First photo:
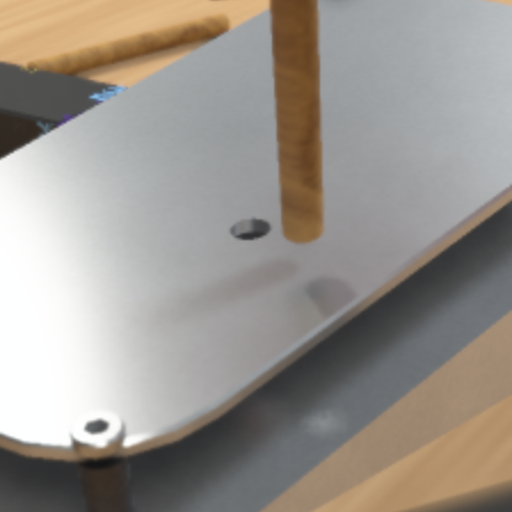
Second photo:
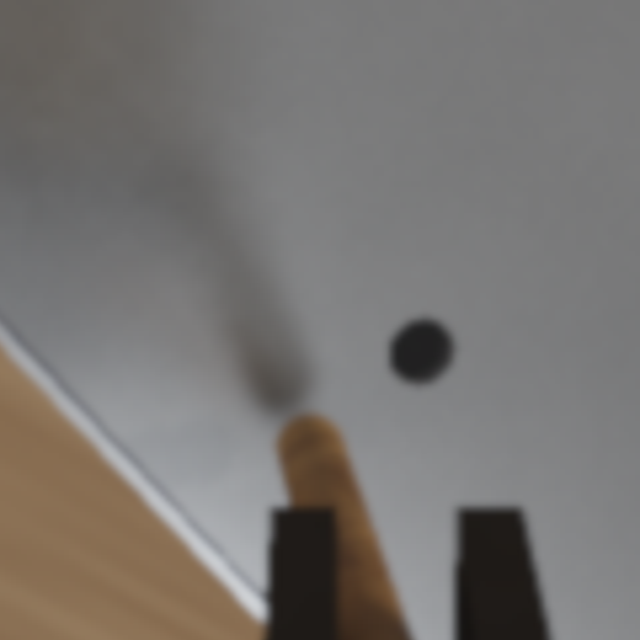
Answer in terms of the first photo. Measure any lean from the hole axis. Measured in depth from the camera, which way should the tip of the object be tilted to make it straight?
Toward the camera
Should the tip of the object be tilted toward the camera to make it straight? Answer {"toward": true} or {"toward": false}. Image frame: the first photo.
{"toward": true}
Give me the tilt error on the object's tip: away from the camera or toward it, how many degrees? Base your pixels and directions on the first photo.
Away from the camera, 10°
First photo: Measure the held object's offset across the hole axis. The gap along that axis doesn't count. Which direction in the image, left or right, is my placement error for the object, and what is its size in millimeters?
Right, 5.8 mm
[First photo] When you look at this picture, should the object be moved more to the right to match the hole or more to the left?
left
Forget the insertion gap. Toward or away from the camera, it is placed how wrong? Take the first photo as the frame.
Too much toward the camera
